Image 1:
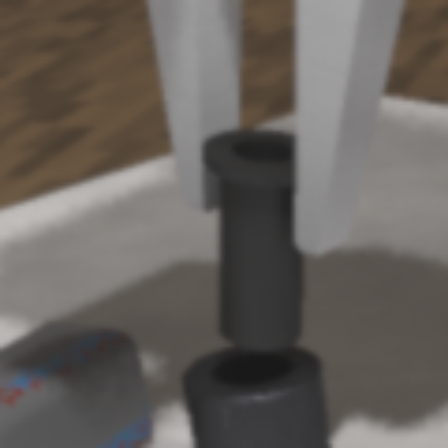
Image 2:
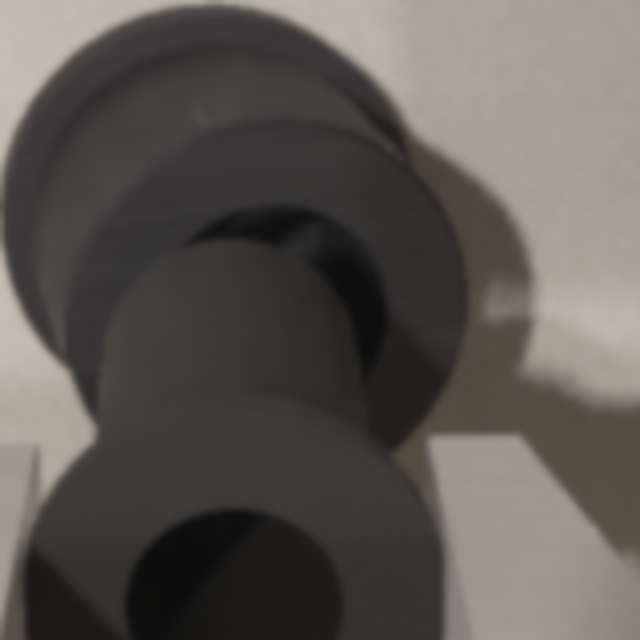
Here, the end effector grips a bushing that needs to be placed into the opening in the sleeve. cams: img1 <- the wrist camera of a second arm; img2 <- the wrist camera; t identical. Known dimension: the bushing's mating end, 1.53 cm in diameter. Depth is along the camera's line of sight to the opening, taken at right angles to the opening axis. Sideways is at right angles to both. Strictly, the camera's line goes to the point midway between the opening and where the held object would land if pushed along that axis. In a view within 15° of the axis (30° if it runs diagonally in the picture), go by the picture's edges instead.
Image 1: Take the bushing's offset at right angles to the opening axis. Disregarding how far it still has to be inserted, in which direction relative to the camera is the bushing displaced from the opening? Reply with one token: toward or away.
toward
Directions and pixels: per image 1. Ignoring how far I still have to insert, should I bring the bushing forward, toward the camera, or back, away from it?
I should bring it back.
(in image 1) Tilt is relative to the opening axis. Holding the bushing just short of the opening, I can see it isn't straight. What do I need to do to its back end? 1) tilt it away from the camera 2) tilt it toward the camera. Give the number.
1
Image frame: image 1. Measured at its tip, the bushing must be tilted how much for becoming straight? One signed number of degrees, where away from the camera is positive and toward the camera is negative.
-6°
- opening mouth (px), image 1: (252, 369)
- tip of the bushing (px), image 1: (260, 330)
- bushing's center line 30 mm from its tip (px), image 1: (262, 167)
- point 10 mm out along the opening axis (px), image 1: (244, 317)
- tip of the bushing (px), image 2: (230, 359)
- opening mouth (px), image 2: (269, 321)
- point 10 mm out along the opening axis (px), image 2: (302, 375)
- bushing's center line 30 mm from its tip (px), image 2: (233, 581)
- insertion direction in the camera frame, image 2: [-0.14, -0.38, 0.91]
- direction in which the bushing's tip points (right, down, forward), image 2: [0.03, -0.40, 0.92]
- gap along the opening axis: 8.6 mm
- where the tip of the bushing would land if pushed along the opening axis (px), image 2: (205, 312)
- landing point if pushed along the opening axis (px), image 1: (266, 374)
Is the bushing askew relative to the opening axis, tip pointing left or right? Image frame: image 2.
right
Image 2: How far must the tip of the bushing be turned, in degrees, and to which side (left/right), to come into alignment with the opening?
9 degrees, left
